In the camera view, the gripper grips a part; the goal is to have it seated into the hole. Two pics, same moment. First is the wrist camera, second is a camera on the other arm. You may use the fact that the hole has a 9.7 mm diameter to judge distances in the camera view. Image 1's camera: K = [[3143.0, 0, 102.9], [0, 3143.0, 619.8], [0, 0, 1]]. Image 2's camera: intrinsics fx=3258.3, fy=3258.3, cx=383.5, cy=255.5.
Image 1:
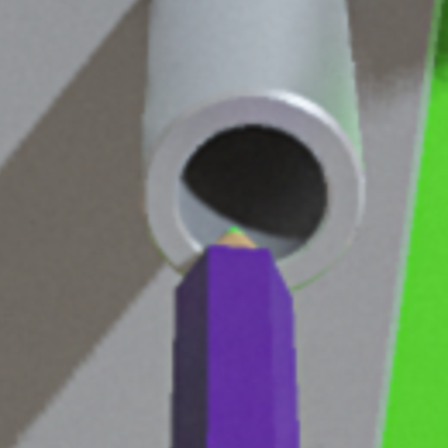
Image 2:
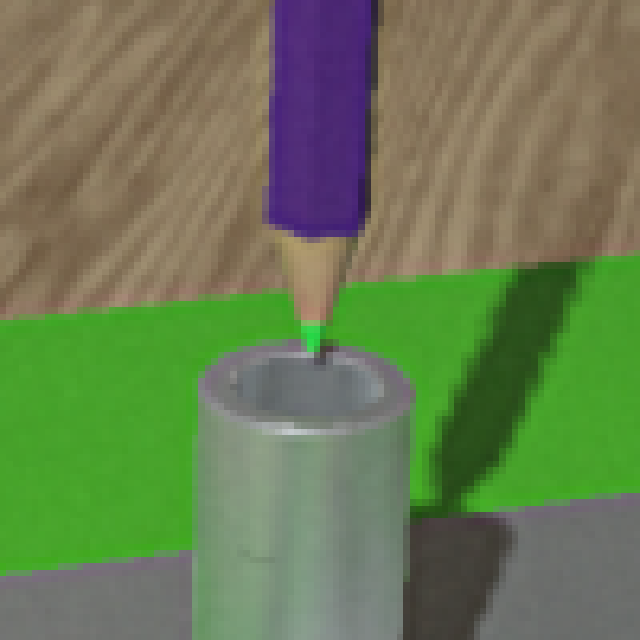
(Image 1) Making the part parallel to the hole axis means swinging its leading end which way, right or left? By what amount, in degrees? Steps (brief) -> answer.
Leading end at (233, 232)
20 mm back along its center line: (234, 366)
If it were straight, that would be at (234, 366)
The difference has a component of 0.0 px right
At about 17.03 px/mm, that's 0.0 / 17.03 = 0.0 mm
Its tail end leans asin(0.0 / 20) = 0° that way
Final answer: 0 degrees

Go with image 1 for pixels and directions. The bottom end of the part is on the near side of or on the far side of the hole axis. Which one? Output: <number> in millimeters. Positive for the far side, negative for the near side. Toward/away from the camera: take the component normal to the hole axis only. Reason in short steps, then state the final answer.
Image 1: leading end at (233, 232), hole at (252, 197)
Image 2: leading end at (312, 350), hole at (306, 382)
Let g be the gap along the axis, d the offset away from image 1's camera, and s the offset to the right in image 1
s ≈ -1.2 mm
In image 1 it looks 2.2 mm out along the axis: 0.38 g + 0.92 d + 0.01 s = 2.2
In image 2 it looks 2.2 mm out along the axis: 0.9 g + 0.38 d - 0.19 s = 2.2
Solving: g = 1.4 mm, d = 1.8 mm
Final answer: 1.8
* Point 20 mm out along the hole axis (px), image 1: (255, 327)
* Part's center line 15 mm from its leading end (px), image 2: (321, 142)
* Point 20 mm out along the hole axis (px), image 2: (318, 103)
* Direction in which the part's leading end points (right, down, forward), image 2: [-0.05, 0.92, 0.39]
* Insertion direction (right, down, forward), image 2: [-0.05, 0.92, 0.39]
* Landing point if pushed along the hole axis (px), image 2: (311, 369)
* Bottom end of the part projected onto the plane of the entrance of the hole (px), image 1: (233, 224)
